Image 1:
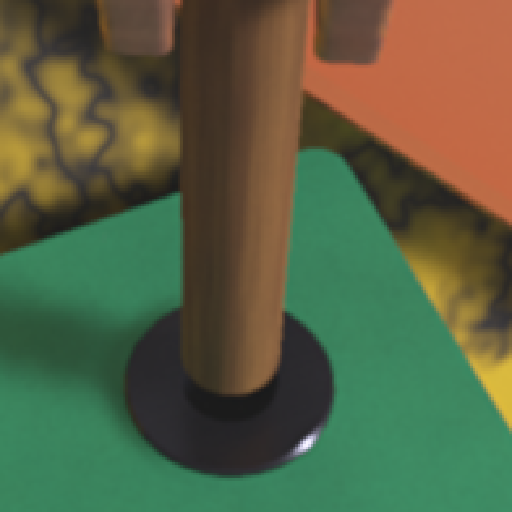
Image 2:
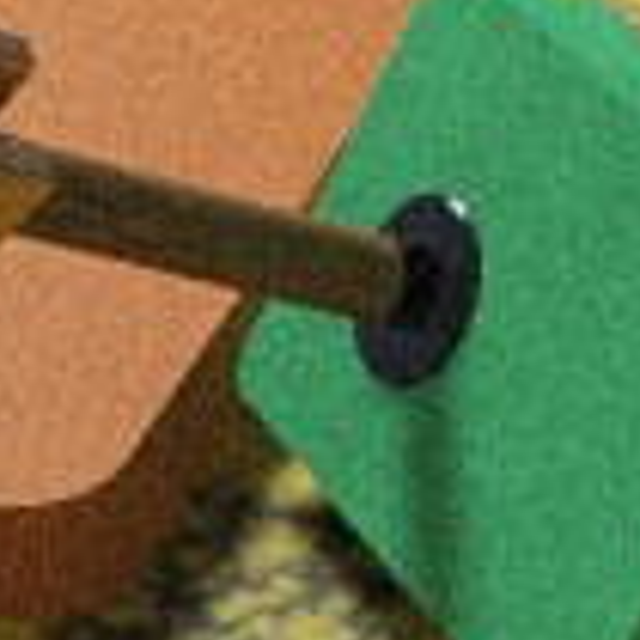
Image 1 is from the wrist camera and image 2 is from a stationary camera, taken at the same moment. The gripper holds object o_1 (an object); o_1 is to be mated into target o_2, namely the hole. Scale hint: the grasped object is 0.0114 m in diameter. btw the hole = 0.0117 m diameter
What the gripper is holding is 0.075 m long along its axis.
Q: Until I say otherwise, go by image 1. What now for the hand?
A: It's lined up and straight, so guide it straight in.
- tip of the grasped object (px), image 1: [230, 354]
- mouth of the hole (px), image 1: [229, 381]
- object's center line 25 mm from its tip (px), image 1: [236, 208]
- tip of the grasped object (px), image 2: [377, 280]
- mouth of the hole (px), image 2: [411, 288]
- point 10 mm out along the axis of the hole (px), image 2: [348, 271]
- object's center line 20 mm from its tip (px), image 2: [248, 246]
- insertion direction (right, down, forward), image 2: [0.76, 0.24, 0.60]
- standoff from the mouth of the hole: 5.5 mm
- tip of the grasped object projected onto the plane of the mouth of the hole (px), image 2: [411, 289]
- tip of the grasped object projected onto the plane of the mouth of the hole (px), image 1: [229, 381]
